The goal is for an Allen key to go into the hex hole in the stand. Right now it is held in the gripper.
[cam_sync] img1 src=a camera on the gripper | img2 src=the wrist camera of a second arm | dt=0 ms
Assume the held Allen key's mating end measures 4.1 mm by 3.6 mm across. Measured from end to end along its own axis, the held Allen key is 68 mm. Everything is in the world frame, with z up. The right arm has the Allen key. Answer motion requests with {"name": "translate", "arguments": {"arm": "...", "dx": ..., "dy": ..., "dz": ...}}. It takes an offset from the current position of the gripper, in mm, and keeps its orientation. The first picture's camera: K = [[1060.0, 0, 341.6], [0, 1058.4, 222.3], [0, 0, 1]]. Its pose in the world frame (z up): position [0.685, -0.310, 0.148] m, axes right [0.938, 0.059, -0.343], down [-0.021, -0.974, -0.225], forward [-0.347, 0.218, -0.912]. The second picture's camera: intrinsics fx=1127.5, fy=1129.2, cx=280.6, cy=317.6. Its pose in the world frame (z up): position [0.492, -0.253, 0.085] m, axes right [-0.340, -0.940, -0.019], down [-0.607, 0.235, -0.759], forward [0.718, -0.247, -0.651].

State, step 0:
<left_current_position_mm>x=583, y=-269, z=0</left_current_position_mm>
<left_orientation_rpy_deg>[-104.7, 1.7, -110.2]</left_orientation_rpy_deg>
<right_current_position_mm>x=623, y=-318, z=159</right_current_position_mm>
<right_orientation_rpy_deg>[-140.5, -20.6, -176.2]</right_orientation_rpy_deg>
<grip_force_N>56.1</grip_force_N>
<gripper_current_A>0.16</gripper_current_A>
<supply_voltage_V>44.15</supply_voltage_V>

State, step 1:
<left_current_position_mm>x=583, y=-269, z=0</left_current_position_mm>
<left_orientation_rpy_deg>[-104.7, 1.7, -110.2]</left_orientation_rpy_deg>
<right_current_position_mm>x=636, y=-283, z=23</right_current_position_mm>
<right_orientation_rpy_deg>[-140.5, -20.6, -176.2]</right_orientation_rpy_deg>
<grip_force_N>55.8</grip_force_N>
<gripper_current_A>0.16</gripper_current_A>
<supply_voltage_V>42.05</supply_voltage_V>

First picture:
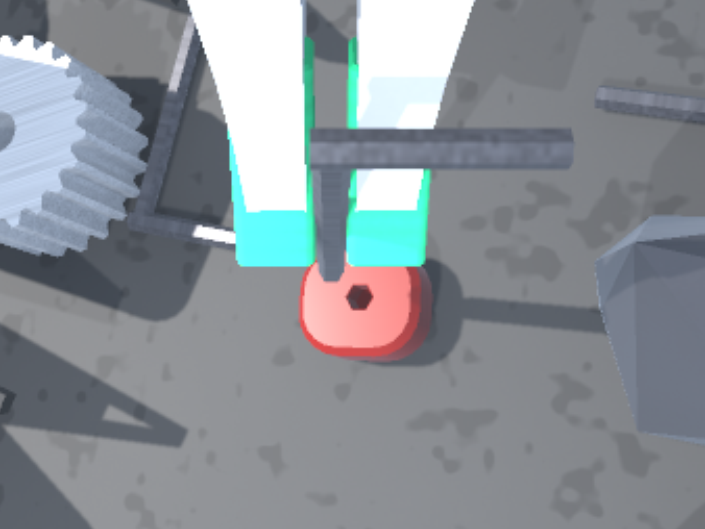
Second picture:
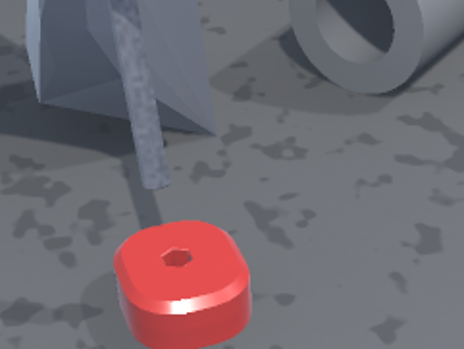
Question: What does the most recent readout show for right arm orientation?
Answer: [-140.5, -20.6, -176.2]
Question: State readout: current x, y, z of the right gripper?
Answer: x=636, y=-283, z=23
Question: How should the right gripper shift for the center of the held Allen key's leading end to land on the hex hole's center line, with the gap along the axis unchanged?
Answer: {"name": "translate", "arguments": {"arm": "right", "dx": 0, "dy": -2, "dz": 0}}
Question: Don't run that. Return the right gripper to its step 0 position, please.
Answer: {"name": "translate", "arguments": {"arm": "right", "dx": -13, "dy": -35, "dz": 136}}
